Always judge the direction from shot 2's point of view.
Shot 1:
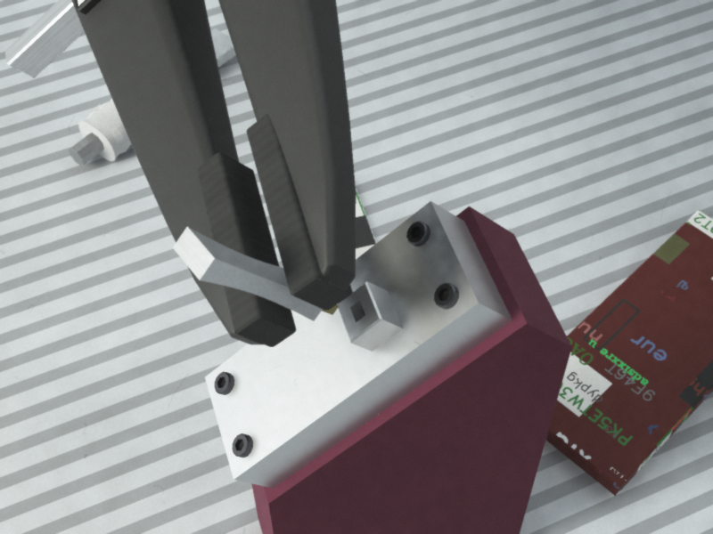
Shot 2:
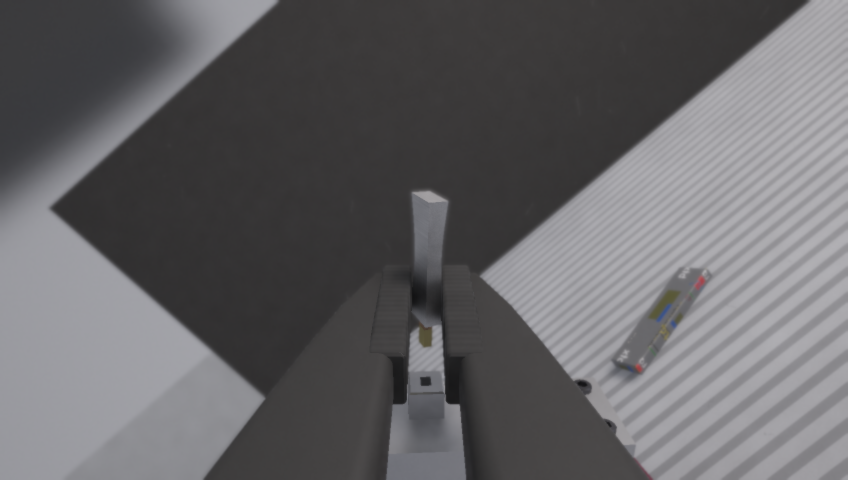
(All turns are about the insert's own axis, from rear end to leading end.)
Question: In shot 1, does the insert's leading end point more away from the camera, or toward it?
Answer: Away
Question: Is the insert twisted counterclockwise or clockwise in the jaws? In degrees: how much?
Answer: 23° counterclockwise
